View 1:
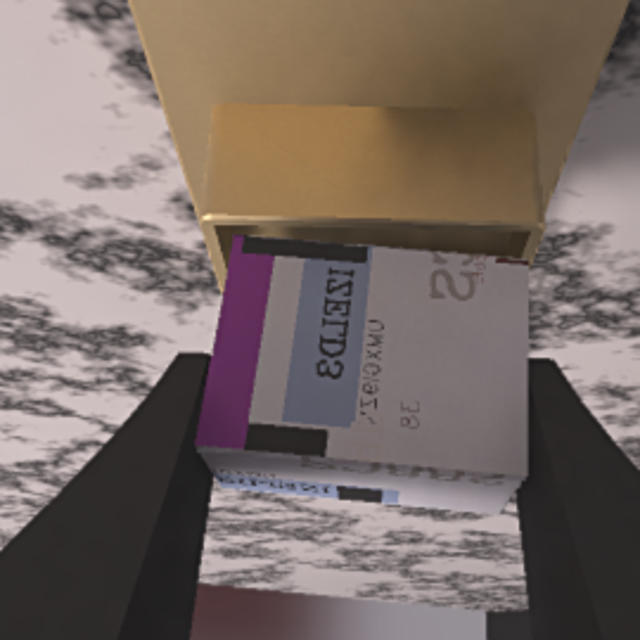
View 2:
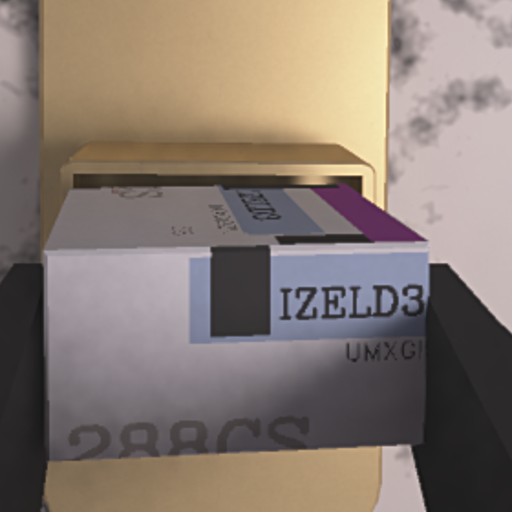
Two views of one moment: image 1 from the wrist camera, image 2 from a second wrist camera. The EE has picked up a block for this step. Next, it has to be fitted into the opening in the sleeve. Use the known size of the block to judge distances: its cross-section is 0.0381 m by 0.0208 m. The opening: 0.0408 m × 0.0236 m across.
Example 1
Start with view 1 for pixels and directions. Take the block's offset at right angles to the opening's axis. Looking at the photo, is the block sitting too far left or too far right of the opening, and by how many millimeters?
Too far right, 1 mm
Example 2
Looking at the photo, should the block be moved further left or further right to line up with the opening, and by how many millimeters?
Further left, 1 mm
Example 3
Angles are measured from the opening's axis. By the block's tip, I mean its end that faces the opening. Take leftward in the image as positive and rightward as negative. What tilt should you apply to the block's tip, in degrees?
4°
